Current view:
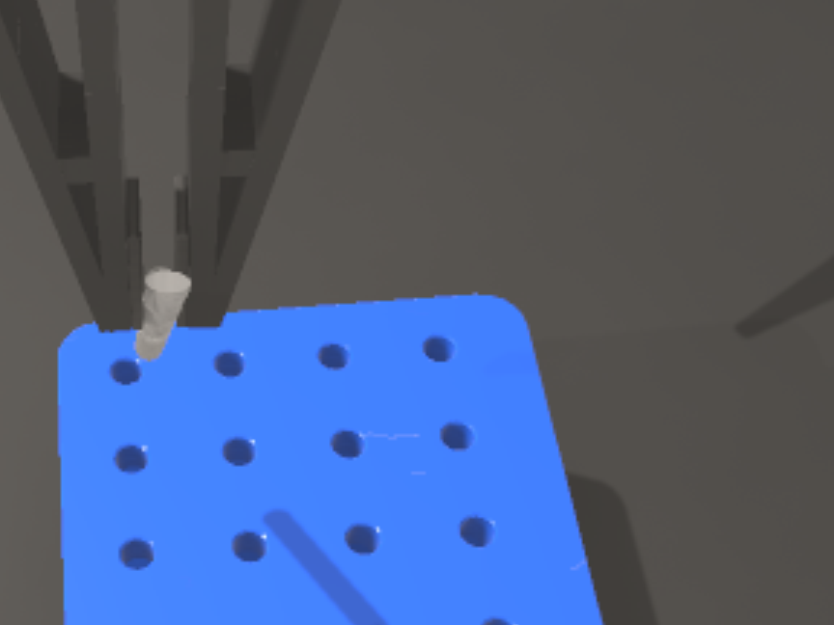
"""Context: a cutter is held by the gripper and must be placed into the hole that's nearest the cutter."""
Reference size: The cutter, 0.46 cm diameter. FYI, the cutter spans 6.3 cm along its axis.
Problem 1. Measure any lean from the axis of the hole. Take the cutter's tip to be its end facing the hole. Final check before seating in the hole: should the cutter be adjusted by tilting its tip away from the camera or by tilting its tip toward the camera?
It should be adjusted by tilting its tip 35° toward the camera.
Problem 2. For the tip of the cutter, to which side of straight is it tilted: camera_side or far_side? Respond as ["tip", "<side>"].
["tip", "far_side"]
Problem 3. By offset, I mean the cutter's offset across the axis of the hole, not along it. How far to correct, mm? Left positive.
4.1 mm
